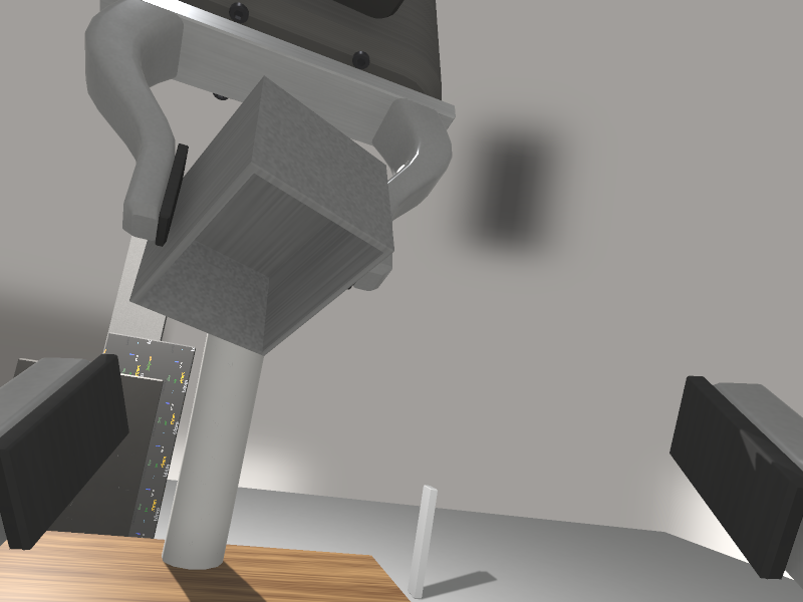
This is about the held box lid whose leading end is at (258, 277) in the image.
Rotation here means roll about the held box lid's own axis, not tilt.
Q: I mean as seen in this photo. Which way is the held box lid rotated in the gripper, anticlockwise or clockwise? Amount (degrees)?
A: 20° clockwise
